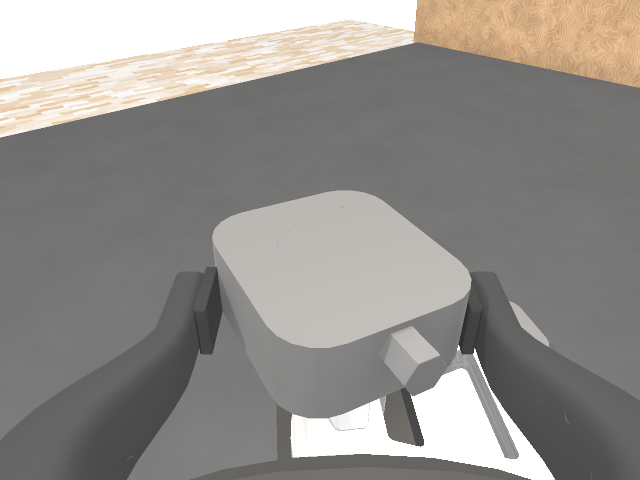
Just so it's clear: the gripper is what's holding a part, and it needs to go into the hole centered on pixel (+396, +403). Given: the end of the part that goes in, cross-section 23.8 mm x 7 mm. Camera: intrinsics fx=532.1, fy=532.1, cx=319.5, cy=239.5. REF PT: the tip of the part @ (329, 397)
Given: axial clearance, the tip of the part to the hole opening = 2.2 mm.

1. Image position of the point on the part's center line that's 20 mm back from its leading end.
(331, 335)
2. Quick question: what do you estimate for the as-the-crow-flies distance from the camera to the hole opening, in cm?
13.6 cm
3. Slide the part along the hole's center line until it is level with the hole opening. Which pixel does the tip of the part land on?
(329, 403)
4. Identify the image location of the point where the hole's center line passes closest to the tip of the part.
(397, 397)
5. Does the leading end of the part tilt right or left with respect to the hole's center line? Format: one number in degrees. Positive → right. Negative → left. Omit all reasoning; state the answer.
-1
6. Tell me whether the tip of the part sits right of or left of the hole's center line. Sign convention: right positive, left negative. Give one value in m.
-0.0161
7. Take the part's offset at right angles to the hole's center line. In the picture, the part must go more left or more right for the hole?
More right
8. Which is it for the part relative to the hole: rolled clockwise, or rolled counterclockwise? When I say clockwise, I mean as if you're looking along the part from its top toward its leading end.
Counterclockwise
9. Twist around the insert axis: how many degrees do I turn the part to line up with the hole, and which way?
23°, clockwise
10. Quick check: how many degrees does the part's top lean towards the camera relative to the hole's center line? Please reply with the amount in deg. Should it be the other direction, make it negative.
1
